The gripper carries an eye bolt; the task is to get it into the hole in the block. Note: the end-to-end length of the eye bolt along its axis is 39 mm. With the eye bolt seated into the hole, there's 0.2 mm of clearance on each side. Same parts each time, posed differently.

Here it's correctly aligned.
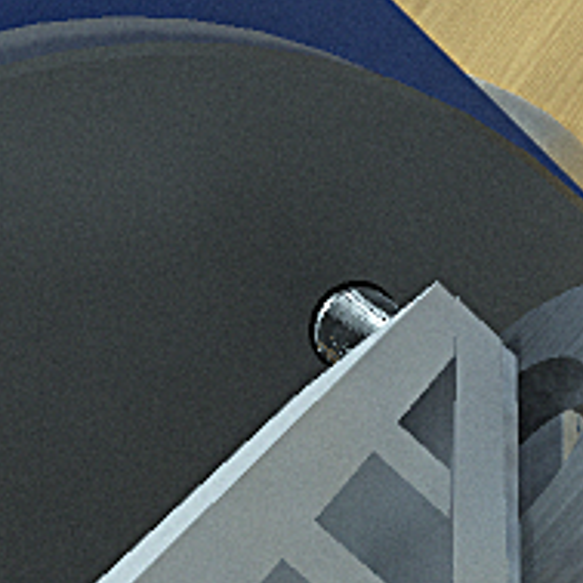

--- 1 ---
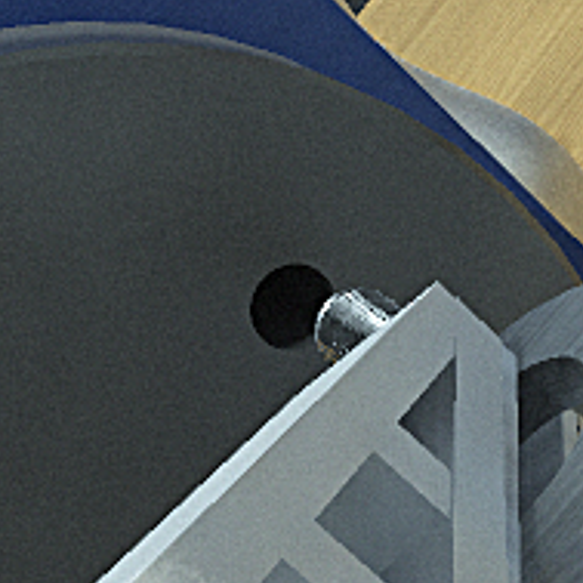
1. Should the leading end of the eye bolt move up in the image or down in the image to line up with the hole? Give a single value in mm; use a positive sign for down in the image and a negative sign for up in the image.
1
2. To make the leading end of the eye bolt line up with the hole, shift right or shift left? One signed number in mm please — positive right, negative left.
-2
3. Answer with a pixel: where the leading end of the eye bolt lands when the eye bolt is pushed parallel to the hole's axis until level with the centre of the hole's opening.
(317, 292)
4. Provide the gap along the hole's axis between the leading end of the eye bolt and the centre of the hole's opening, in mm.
10 mm

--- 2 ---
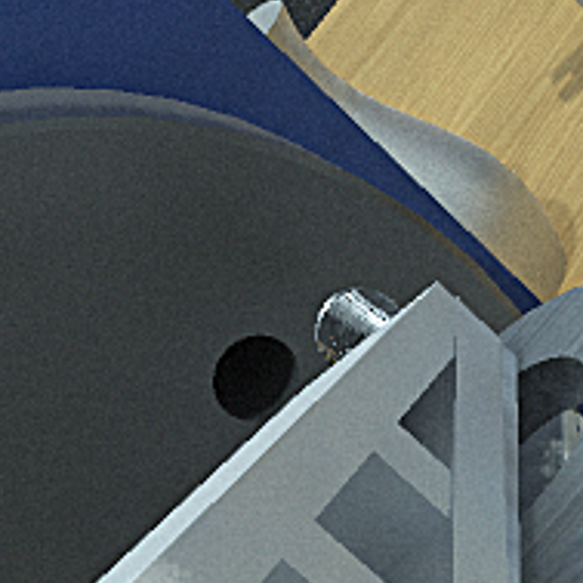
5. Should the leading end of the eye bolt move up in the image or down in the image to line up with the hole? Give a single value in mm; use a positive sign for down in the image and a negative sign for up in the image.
5
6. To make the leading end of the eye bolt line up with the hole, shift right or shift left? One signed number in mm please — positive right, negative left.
-3
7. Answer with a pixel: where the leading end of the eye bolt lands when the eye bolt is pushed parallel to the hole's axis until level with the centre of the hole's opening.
(309, 290)
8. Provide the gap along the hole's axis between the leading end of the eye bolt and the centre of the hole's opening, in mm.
11 mm

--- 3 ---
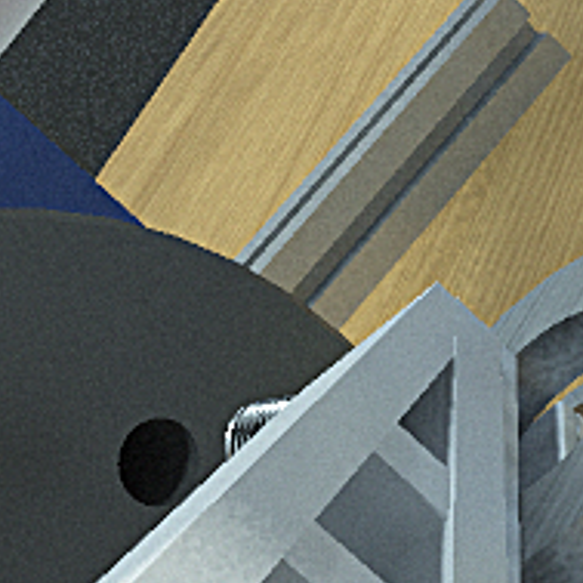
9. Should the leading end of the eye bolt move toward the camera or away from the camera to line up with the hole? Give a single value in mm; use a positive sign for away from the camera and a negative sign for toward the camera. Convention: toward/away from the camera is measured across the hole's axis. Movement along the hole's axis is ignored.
1
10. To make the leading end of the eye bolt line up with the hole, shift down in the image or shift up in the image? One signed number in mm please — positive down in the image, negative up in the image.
1
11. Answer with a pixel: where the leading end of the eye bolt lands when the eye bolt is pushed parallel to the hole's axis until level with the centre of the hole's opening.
(142, 451)
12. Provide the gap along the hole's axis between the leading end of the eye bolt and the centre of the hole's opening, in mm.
17 mm

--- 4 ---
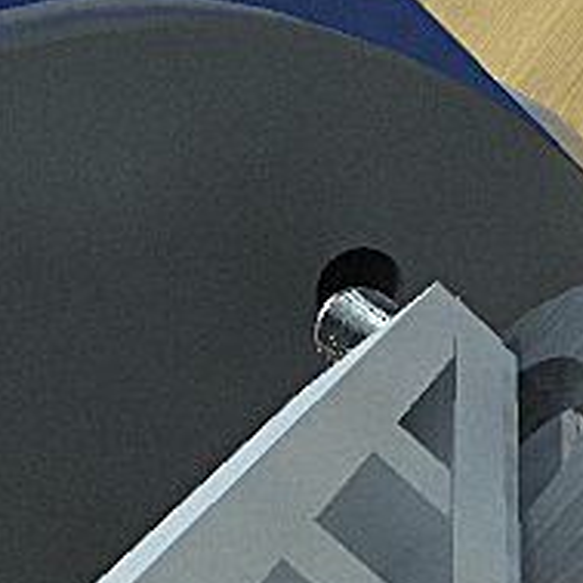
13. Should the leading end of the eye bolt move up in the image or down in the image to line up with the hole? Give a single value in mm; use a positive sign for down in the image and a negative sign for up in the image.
-1
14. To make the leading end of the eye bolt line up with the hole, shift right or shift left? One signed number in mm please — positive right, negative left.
1
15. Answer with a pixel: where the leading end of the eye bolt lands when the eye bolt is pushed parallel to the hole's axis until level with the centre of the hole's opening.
(340, 313)
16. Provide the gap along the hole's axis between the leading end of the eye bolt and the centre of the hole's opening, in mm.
4 mm

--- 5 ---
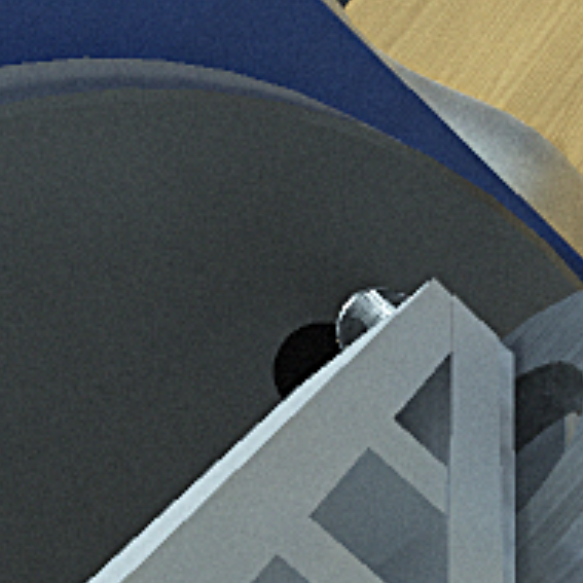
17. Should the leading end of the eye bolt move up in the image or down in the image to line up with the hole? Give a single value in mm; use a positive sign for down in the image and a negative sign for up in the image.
3
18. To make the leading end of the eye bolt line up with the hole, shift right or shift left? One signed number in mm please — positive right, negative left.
-3
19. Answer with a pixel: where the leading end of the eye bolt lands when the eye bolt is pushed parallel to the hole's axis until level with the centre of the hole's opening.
(365, 317)
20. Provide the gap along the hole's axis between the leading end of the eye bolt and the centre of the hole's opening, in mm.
3 mm

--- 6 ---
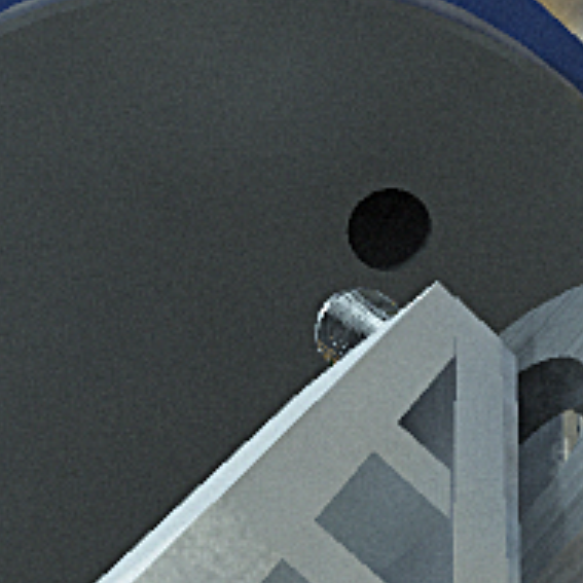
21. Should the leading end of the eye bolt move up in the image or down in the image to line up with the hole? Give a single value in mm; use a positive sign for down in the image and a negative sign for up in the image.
-3
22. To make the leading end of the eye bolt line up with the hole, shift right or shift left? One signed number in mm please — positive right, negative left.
3
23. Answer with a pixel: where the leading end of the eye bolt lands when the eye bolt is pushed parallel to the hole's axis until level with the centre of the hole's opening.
(348, 275)
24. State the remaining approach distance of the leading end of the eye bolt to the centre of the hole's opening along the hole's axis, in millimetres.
Can't tell exactly when looking along the axis: roughly 6 to 19 mm. A side view would settle it.

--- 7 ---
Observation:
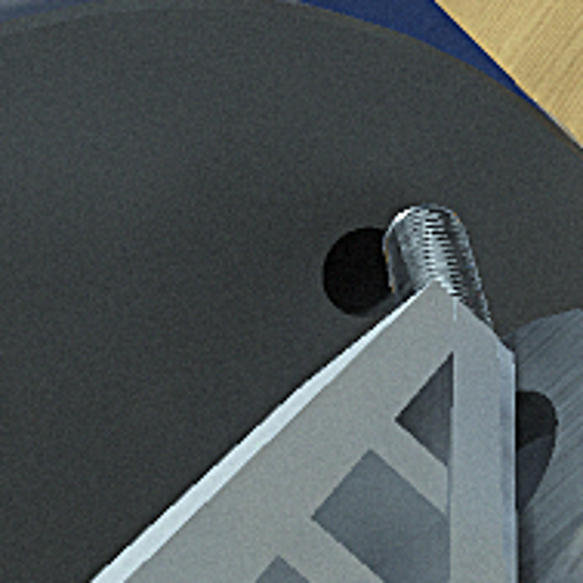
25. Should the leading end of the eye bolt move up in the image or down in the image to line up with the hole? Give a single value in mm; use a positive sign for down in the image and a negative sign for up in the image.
3
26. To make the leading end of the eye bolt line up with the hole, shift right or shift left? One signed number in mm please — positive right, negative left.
-2
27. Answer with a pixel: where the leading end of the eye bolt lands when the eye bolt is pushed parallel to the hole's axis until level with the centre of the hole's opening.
(403, 227)
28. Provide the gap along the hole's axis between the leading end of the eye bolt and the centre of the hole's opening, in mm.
5 mm
